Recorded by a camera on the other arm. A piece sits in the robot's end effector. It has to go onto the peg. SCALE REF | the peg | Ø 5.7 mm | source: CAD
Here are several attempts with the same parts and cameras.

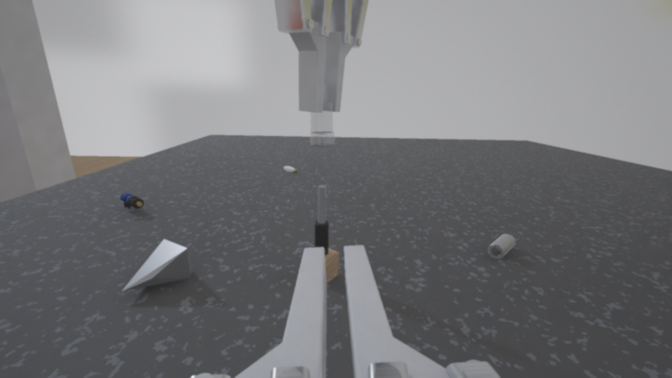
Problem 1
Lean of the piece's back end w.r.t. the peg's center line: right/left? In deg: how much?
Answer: Left, 3 degrees
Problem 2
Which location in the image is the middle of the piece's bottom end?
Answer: x=322, y=144

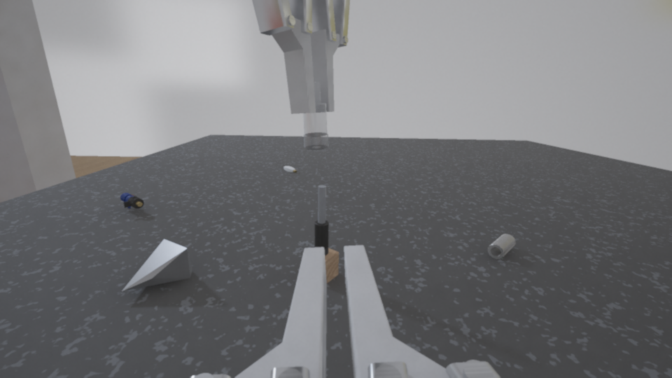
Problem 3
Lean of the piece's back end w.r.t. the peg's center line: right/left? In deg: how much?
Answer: Left, 3 degrees
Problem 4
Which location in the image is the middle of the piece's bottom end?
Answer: x=316, y=147

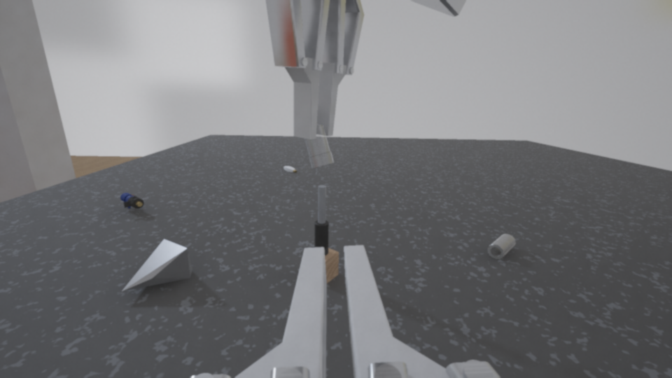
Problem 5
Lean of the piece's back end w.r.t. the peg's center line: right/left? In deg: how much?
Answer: Left, 16 degrees
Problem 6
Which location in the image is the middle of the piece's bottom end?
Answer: x=323, y=166

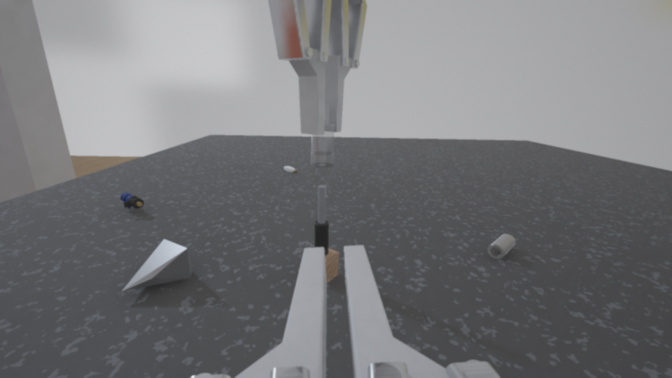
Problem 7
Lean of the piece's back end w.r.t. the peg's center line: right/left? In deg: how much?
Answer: 0 degrees
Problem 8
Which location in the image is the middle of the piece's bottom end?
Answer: x=322, y=164

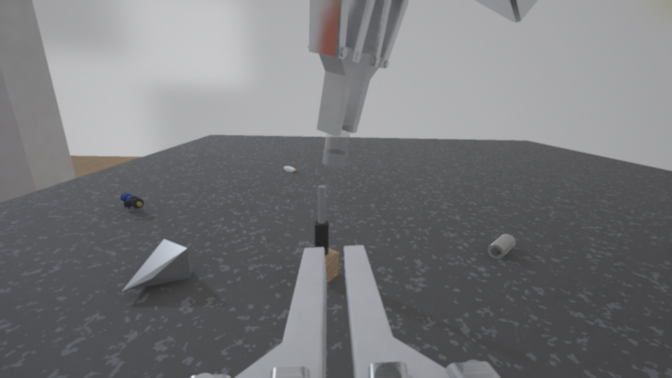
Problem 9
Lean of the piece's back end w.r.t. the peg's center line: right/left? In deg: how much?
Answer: Right, 6 degrees
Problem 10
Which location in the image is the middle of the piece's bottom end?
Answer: x=334, y=163

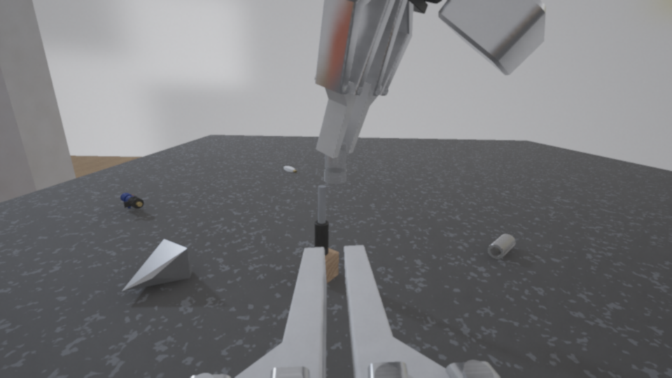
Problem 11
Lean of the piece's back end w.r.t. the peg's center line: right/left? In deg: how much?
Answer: 0 degrees
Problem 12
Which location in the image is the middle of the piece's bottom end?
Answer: x=335, y=181

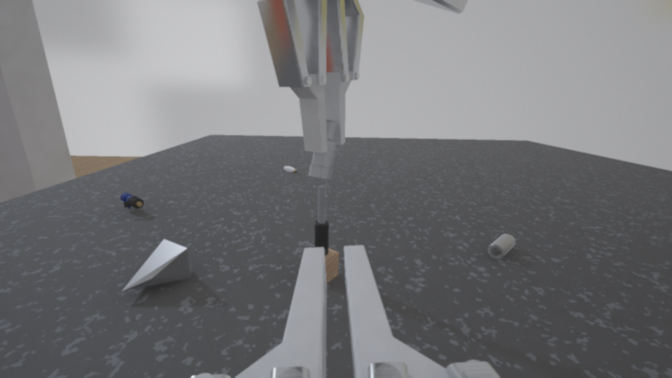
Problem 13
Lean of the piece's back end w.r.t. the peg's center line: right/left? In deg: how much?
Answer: Right, 10 degrees
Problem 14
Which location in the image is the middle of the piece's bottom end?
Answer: x=319, y=178

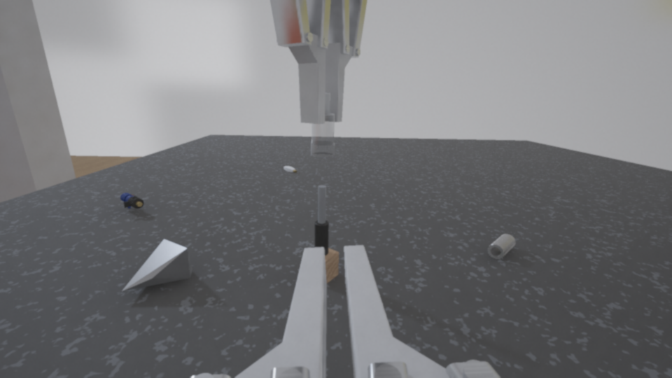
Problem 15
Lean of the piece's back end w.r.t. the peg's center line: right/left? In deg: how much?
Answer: Right, 1 degree
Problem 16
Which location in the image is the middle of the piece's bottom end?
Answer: x=322, y=154
